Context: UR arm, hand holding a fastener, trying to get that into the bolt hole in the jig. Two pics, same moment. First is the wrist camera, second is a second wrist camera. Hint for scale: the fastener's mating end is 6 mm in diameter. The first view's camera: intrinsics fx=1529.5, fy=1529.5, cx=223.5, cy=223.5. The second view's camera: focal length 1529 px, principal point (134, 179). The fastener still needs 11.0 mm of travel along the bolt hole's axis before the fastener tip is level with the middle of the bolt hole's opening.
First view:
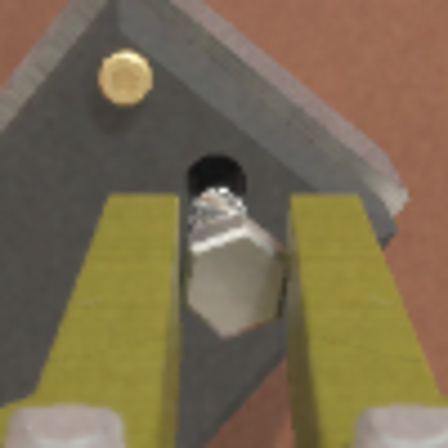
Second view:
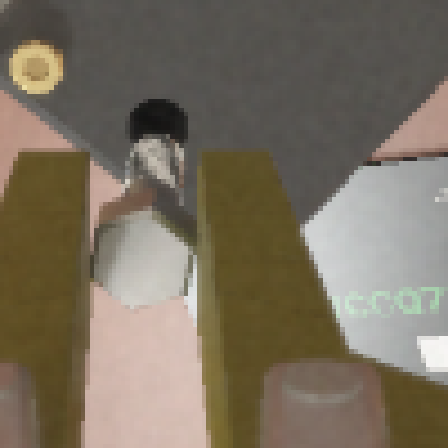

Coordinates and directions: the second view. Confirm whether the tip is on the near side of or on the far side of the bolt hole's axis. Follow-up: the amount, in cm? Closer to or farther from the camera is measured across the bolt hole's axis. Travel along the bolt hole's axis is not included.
near side, 0.04 cm

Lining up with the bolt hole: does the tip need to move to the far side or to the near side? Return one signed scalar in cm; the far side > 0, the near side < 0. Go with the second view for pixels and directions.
+0.04

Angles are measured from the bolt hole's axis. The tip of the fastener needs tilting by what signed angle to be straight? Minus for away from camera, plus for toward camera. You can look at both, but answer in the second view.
-2°

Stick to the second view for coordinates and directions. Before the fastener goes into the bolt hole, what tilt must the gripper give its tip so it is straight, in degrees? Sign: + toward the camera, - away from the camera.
-2°

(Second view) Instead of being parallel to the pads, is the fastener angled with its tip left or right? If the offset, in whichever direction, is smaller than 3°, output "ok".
right
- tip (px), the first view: (217, 215)
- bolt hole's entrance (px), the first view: (215, 183)
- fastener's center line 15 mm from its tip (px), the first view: (228, 257)
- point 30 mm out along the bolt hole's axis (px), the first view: (226, 273)
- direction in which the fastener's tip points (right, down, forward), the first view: [-0.08, -0.27, 0.96]
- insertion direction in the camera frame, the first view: [-0.04, -0.30, 0.95]
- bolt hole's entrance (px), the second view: (158, 127)
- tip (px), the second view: (157, 160)
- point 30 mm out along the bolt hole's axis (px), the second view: (150, 237)
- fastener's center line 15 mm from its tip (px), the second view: (147, 221)
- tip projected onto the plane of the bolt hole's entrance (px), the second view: (159, 124)
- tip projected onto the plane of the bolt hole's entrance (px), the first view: (214, 186)

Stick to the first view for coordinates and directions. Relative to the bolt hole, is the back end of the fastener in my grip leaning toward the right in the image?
Yes

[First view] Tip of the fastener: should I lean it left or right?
Right.
